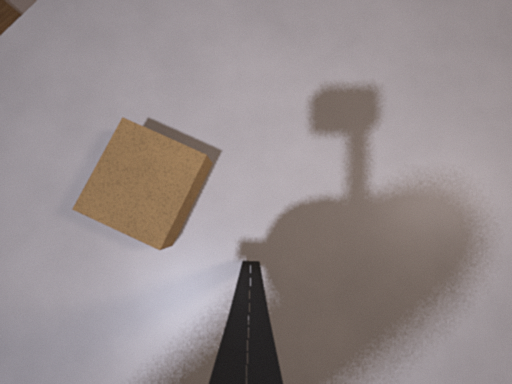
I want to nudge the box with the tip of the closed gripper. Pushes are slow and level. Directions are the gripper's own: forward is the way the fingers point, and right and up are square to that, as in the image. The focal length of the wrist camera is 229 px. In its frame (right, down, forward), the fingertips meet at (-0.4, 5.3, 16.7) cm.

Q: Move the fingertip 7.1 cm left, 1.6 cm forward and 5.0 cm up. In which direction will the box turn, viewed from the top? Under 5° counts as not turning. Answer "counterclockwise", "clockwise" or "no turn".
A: no turn

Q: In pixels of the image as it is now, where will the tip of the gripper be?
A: (158, 189)

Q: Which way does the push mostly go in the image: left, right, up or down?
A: left

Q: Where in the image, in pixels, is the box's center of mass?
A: (148, 184)

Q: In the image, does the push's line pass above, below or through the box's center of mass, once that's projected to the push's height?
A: Through it
